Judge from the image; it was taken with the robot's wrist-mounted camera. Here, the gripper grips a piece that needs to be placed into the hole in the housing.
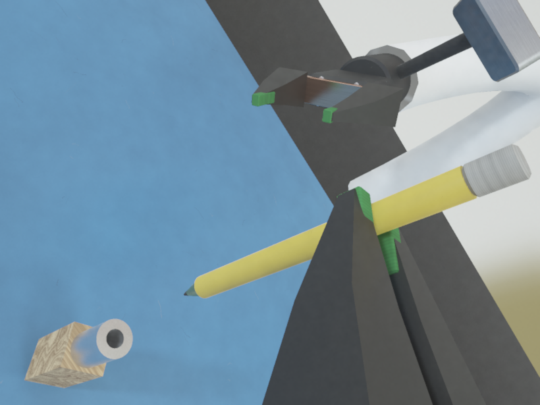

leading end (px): (184, 294)
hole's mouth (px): (115, 338)
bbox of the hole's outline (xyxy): [106, 328, 123, 348]
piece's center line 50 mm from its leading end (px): (262, 263)
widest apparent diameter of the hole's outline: 20 px
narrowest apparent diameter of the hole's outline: 18 px
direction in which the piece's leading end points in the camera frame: [-0.73, 0.37, 0.57]
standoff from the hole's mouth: 84.1 mm
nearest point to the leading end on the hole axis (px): (206, 302)
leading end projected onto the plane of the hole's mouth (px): (94, 333)
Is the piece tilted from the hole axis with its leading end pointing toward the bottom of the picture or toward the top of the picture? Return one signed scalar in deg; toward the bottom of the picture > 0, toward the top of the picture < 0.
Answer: -1.1
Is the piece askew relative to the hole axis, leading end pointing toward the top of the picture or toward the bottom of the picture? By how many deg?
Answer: up, 1.1°
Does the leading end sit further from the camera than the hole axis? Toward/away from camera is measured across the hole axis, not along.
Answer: no
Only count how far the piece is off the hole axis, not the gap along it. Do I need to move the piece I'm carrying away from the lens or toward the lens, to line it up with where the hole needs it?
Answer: I need to move it away from the lens.
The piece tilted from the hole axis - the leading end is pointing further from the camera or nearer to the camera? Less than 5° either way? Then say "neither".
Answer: neither
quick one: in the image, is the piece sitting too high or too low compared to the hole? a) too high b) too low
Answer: a
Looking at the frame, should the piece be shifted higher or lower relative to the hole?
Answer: Lower
